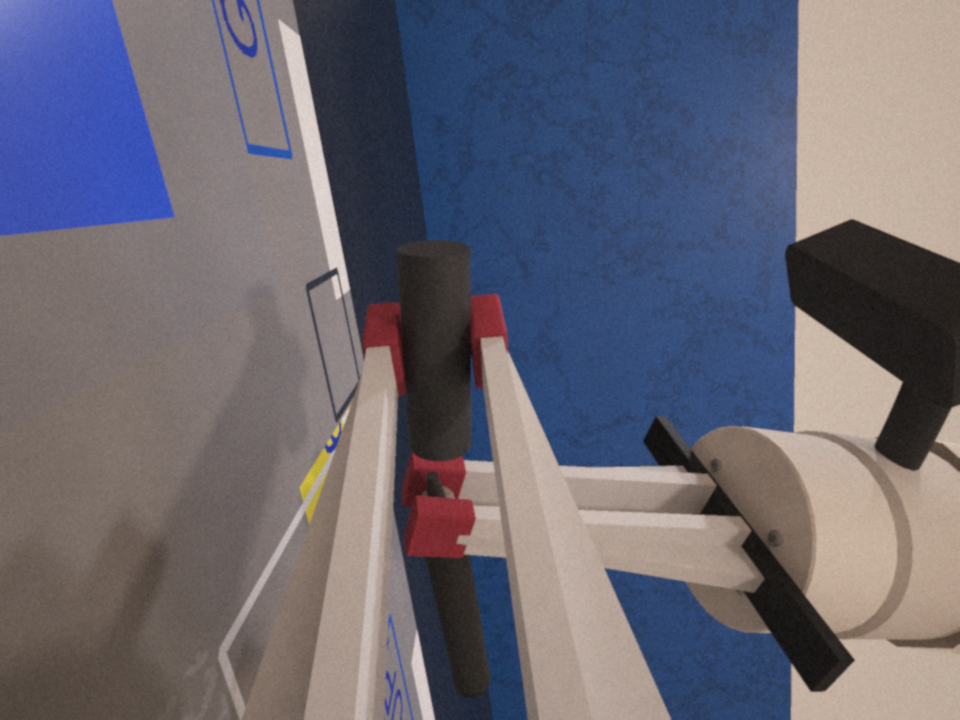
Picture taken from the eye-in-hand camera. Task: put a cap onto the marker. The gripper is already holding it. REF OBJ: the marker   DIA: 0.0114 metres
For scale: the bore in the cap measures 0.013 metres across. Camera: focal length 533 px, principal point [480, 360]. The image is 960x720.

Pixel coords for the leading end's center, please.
[440, 443]
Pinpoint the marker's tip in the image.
[431, 475]
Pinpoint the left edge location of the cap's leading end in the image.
[409, 447]
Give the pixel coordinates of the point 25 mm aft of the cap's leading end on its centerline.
[437, 356]
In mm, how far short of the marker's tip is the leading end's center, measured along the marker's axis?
16 mm
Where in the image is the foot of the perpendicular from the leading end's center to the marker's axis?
[423, 432]
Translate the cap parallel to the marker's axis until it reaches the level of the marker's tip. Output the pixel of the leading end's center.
[448, 487]
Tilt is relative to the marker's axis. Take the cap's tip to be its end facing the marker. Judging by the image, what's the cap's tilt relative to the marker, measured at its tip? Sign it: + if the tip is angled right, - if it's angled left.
-7°
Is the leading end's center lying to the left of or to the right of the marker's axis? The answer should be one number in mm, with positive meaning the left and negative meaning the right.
-4
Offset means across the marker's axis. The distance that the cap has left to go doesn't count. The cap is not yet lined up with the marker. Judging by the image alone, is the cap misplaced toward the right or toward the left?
Toward the right
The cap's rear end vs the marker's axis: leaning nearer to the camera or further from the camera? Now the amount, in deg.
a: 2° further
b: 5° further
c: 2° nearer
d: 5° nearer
b
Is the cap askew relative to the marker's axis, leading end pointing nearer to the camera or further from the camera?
Nearer
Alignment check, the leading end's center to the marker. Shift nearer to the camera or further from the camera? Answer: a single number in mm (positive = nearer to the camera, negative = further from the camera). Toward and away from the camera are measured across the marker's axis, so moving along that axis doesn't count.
-6
